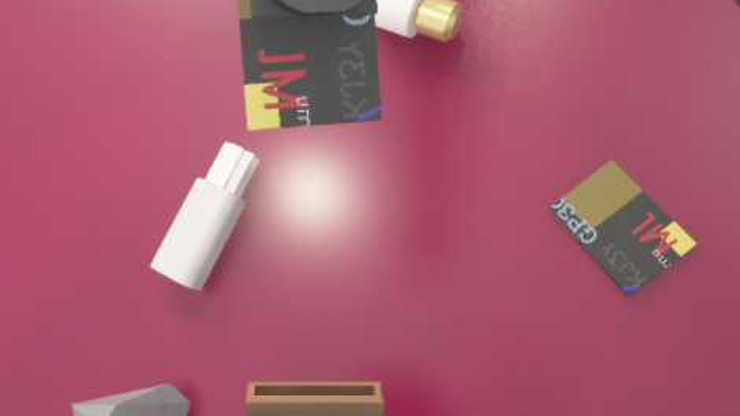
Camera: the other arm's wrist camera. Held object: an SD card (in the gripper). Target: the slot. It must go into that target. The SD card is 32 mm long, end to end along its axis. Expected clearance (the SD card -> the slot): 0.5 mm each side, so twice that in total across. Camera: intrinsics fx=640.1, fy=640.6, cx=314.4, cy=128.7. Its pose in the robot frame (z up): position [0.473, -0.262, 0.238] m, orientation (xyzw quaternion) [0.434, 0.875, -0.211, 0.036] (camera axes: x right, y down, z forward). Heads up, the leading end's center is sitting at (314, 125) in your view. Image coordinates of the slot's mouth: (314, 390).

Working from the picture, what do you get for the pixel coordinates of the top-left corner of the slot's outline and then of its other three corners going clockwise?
(255, 385), (374, 385), (375, 395), (254, 395)
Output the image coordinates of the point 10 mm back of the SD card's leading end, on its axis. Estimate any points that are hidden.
(310, 69)
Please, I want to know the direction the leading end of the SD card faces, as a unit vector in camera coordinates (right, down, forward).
[0.08, 1.00, 0.05]
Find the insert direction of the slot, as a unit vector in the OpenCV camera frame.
[0.00, 0.95, 0.30]
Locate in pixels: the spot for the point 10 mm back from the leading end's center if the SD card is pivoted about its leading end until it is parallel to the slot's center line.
(314, 70)
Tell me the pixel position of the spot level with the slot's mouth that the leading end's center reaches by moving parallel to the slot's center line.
(314, 390)
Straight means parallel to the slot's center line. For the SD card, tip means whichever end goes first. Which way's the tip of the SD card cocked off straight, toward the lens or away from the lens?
Toward
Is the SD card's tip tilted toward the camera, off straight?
Yes.
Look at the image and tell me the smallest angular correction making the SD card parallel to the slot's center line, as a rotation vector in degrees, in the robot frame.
[-11, 8, -7]
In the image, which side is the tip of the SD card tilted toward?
Right
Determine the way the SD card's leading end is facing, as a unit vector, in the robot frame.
[0.72, 0.57, -0.40]
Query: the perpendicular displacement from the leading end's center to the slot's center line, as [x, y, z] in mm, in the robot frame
[0.0, 0.0, 0.0]
